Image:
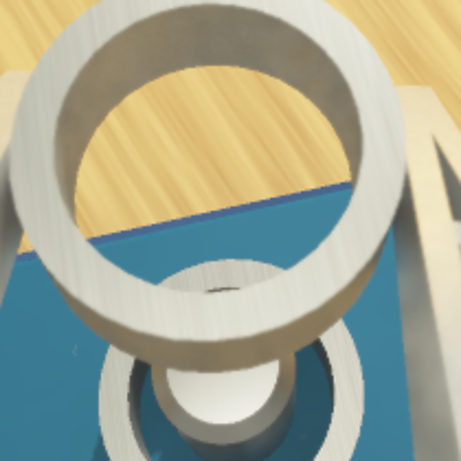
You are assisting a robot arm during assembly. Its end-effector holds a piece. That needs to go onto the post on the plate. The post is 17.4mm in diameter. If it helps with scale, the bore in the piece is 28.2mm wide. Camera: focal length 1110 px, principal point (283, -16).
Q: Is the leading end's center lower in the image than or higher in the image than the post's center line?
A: higher
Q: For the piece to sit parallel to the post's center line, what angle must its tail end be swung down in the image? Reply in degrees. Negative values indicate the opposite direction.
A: 2
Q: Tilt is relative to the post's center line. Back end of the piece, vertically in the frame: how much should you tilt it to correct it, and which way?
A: 2°, down
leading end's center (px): (214, 190)
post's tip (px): (222, 363)
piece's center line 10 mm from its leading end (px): (210, 153)
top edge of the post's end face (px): (224, 306)
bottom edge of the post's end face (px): (221, 423)
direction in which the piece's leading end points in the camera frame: [-0.02, 0.51, 0.86]
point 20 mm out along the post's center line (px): (212, 330)
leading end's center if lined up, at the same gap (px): (206, 313)
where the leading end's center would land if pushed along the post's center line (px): (227, 260)
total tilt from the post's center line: 3°
